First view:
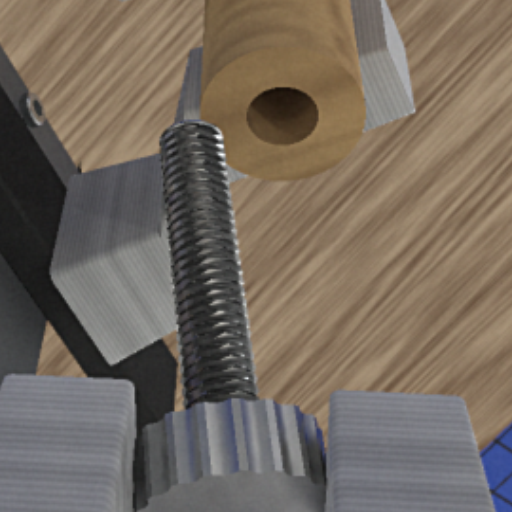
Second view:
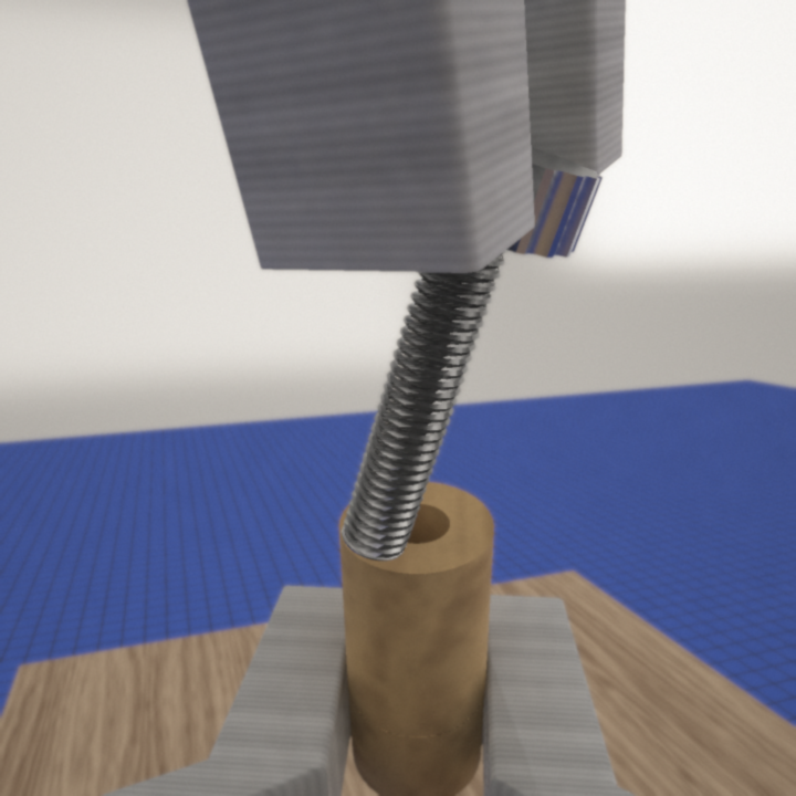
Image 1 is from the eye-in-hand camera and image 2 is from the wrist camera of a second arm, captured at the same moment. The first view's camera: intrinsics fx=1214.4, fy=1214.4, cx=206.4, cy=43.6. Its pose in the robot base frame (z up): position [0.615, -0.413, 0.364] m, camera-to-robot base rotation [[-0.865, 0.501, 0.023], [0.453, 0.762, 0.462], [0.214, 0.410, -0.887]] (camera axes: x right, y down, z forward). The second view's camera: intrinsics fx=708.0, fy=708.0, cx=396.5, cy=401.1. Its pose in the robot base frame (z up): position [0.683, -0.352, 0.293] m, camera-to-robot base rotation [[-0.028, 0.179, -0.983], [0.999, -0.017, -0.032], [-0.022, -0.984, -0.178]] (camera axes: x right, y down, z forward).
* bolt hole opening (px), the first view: (282, 116)
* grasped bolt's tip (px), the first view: (190, 138)
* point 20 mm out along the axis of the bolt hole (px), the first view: (290, 266)
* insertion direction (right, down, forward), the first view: [0.02, -0.54, 0.84]
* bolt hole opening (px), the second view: (416, 522)
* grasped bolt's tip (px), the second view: (373, 540)
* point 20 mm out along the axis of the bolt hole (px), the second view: (416, 334)
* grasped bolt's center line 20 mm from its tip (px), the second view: (438, 335)
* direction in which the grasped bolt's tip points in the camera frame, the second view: [-0.26, 0.86, 0.43]
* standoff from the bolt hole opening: 3.5 mm
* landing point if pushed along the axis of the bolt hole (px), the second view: (374, 571)
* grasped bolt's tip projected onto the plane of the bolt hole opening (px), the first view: (192, 115)
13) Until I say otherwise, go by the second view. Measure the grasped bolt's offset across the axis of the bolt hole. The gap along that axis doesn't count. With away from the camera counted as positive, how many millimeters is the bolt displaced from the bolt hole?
-7.4 mm
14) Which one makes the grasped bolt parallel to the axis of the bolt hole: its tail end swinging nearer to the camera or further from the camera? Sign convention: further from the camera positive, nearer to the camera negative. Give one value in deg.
1
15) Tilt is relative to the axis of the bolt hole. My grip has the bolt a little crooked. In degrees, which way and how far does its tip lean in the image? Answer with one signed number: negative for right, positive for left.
16°
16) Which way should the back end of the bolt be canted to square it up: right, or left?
It should be canted left.
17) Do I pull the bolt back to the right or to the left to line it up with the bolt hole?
right
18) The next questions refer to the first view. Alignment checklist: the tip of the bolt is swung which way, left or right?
left
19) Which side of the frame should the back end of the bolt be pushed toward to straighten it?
Left
